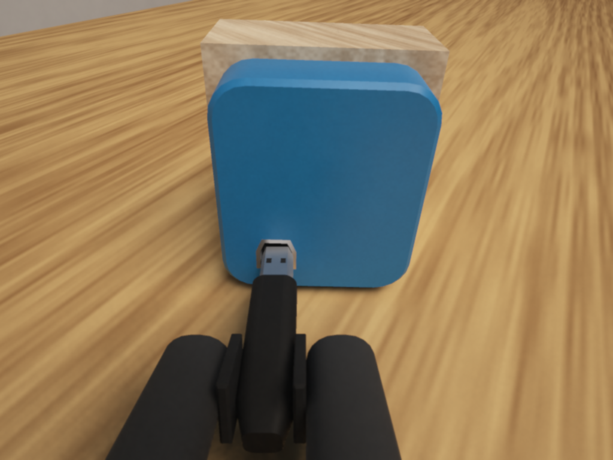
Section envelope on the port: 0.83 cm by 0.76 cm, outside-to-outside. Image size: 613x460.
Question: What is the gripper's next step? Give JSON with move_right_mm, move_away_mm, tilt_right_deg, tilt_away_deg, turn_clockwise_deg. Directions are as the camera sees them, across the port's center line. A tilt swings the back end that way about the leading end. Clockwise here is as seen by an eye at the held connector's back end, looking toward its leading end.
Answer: {"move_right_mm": -0.5, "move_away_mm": -0.7, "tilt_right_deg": 0, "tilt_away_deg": 0, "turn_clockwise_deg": 2}
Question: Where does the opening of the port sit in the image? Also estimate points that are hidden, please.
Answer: (276, 254)
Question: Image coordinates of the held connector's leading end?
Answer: (277, 257)
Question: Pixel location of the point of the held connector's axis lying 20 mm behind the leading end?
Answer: (273, 314)
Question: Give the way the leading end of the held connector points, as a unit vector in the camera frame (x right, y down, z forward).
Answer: [0.00, -0.59, 0.81]
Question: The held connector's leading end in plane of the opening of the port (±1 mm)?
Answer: yes
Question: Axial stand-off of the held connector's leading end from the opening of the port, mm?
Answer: 0.1 mm
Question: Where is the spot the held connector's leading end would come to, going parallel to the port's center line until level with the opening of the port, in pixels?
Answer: (277, 256)
